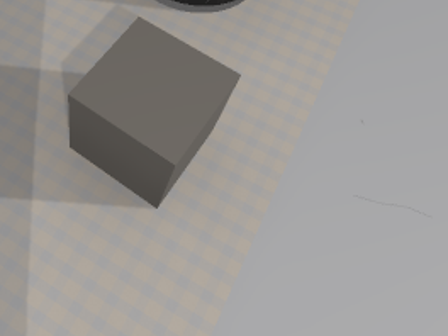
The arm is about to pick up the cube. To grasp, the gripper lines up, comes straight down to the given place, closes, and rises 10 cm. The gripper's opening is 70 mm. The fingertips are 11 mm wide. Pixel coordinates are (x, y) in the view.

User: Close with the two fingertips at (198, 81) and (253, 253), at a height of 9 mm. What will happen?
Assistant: A finger catches its edge, and pushes it aside.
